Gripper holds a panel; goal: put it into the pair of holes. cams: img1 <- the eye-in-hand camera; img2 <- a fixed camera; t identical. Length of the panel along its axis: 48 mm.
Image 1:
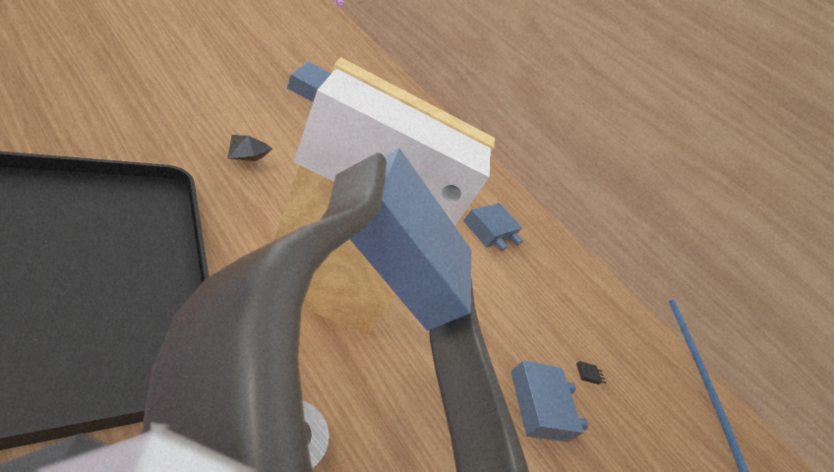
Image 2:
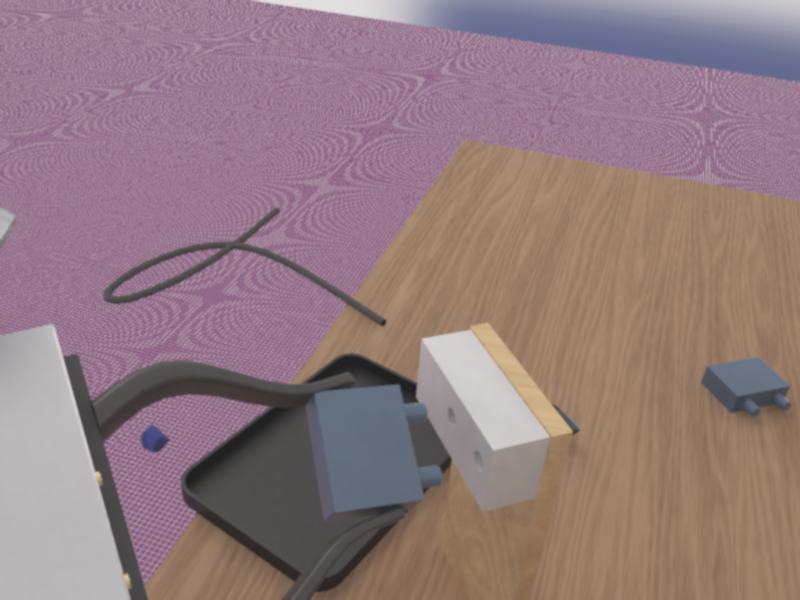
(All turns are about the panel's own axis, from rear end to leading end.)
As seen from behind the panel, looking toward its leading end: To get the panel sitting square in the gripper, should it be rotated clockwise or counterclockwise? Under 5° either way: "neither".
neither
